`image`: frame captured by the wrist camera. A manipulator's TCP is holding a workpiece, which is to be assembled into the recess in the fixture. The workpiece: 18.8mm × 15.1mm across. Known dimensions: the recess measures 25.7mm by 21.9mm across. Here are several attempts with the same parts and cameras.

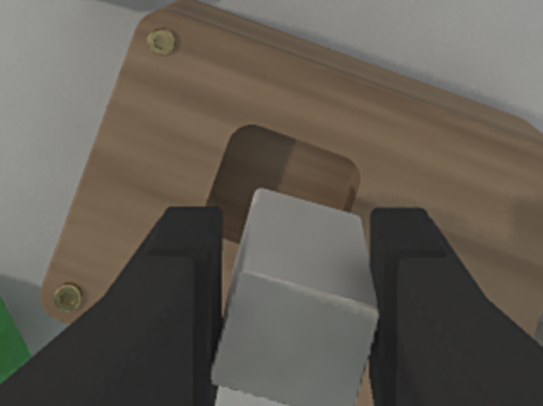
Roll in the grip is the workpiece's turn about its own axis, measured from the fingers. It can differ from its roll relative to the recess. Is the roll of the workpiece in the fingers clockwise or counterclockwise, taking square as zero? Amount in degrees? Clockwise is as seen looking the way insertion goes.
15° clockwise
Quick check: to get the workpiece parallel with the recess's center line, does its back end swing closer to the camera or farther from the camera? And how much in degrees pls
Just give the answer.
0°
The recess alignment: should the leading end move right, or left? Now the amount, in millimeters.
3.0 mm left
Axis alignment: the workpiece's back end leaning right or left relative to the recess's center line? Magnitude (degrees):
0°

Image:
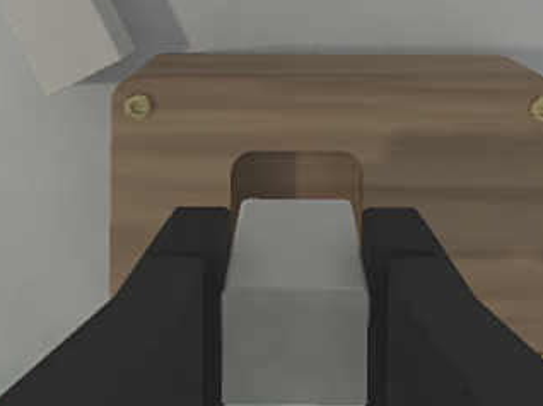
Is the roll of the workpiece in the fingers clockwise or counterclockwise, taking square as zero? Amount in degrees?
0°
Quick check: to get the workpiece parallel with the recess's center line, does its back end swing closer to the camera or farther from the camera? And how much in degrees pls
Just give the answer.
0°
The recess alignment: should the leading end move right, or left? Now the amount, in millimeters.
0.0 mm
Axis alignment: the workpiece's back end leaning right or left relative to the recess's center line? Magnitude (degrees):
0°

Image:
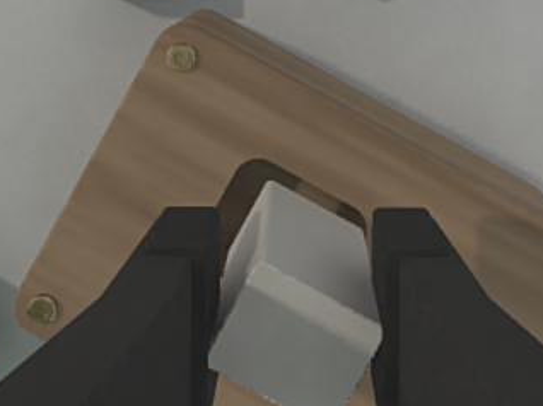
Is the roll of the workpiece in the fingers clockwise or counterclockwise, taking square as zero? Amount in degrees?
28° clockwise
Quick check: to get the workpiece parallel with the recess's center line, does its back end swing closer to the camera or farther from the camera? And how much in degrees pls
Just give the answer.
0°
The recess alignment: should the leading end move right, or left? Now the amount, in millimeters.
2.5 mm left
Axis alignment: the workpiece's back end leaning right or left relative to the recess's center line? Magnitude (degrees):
0°

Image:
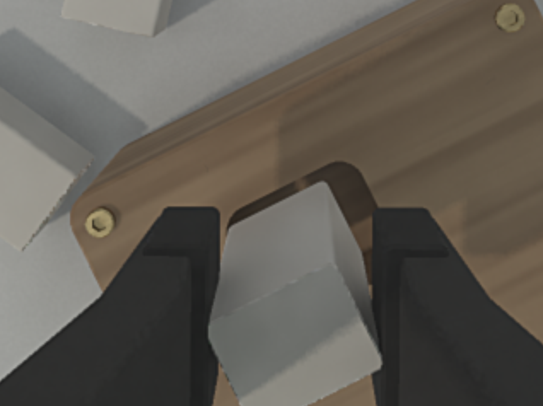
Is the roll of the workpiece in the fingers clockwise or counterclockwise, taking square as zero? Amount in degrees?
27° counterclockwise
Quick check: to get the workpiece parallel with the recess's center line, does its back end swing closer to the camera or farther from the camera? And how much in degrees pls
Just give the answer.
0°
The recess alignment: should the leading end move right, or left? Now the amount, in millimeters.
3.0 mm right
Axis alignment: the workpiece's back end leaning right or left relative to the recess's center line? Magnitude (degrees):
0°

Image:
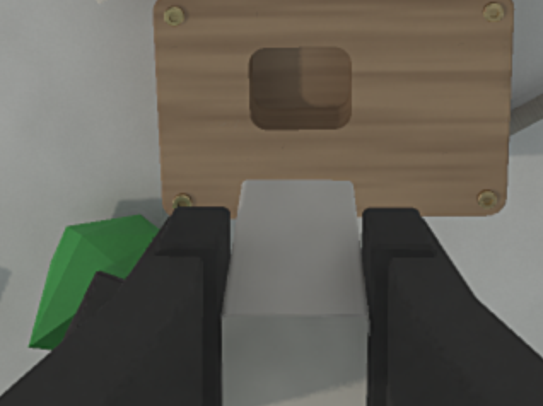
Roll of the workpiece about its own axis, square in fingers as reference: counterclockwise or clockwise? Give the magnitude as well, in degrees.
0°
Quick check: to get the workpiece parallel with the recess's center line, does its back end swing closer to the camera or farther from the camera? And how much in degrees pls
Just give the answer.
0°
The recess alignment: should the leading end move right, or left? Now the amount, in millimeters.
0.1 mm right
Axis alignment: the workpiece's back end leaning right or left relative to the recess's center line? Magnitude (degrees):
0°

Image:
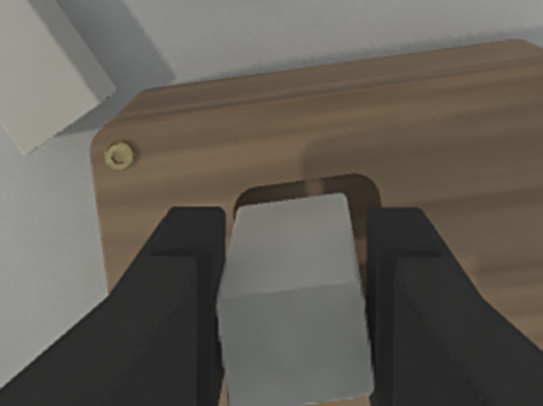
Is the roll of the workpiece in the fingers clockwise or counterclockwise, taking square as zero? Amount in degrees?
8° counterclockwise
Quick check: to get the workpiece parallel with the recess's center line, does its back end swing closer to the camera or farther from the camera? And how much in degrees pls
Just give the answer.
0°
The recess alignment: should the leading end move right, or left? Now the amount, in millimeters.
2.6 mm right
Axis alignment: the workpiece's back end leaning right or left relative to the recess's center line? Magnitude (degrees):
0°
